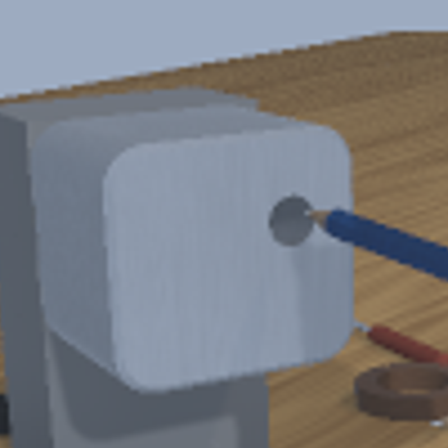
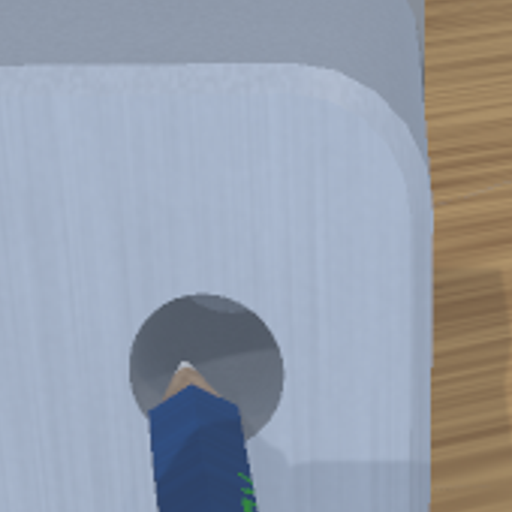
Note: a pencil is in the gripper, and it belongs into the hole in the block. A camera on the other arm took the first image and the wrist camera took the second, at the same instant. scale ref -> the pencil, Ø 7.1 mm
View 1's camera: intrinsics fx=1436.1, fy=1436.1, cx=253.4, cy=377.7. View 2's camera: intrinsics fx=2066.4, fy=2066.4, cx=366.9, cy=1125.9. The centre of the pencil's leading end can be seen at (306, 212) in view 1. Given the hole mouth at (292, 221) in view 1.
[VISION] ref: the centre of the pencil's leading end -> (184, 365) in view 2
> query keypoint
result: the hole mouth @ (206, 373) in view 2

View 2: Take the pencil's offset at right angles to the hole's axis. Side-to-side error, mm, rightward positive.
-1.7 mm

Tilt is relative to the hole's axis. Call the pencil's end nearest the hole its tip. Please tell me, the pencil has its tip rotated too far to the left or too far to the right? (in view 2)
Too far to the left.

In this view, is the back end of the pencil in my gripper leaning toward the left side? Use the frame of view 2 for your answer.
No

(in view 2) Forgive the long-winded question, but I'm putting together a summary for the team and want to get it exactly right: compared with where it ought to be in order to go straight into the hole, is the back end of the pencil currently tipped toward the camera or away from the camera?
Away

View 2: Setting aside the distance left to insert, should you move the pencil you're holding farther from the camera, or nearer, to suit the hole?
Farther

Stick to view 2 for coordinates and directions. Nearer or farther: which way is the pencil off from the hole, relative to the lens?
Nearer
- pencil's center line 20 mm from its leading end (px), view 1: (360, 231)
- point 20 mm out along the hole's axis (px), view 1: (333, 236)
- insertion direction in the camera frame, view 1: [-0.44, -0.26, 0.86]
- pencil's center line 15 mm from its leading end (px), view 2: (198, 458)
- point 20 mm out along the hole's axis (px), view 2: (189, 474)
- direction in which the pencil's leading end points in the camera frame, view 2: [-0.13, -0.68, 0.72]
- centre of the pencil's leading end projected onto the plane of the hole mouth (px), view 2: (192, 324)
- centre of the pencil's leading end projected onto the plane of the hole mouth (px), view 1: (288, 206)

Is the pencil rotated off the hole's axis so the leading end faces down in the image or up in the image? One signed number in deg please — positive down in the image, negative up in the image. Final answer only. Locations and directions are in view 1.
-1

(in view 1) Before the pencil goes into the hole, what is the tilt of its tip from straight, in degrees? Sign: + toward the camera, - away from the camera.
+8°
